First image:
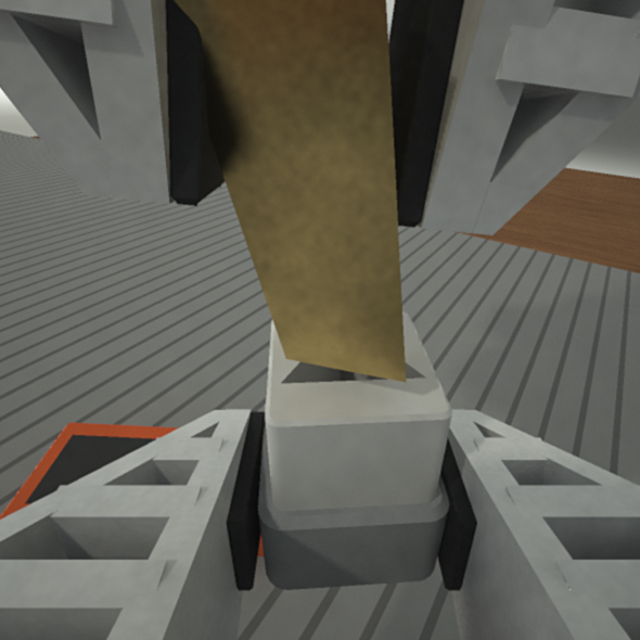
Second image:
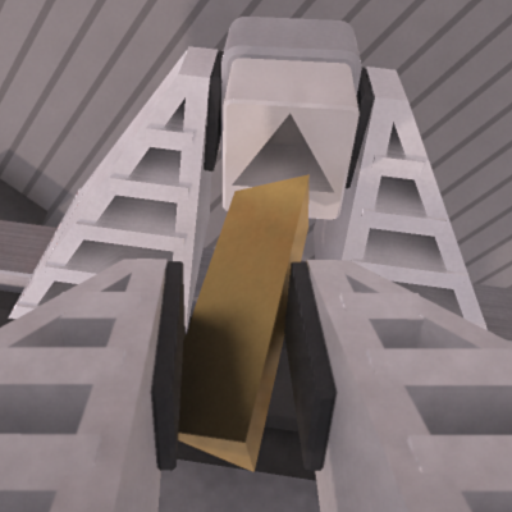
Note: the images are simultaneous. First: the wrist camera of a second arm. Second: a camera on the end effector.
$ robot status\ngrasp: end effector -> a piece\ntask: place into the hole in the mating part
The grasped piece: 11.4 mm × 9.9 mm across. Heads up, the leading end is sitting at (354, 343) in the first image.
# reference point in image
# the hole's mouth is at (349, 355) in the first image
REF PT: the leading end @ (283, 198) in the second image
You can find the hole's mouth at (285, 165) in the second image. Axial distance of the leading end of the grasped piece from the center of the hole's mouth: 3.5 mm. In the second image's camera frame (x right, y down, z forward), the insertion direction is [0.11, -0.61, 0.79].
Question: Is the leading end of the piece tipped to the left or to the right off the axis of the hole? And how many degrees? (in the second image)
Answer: Right, 11°
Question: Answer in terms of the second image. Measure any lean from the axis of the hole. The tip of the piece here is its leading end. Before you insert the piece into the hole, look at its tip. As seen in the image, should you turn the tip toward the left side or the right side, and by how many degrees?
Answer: The left side, 11 degrees
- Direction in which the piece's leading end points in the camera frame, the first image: [0.16, 0.70, 0.70]
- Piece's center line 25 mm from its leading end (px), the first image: (302, 36)
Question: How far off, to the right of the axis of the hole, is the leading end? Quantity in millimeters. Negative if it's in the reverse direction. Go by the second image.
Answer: 0
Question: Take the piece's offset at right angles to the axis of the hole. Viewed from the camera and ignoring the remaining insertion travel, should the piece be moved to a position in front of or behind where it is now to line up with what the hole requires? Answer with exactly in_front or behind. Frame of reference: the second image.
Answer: in_front
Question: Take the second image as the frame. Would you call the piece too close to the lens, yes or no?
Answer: No
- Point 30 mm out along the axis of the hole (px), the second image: (280, 374)
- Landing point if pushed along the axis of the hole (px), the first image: (353, 372)
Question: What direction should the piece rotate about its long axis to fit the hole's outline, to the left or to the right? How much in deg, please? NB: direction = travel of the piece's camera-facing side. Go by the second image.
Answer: Left, 26°
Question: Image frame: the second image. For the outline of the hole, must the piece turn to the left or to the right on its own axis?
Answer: Left
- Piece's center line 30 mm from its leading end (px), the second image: (217, 444)
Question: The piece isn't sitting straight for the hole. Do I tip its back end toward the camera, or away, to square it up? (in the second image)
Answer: Toward
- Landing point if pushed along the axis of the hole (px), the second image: (283, 182)
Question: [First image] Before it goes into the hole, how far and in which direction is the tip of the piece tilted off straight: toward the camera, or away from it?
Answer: 14° away from the camera
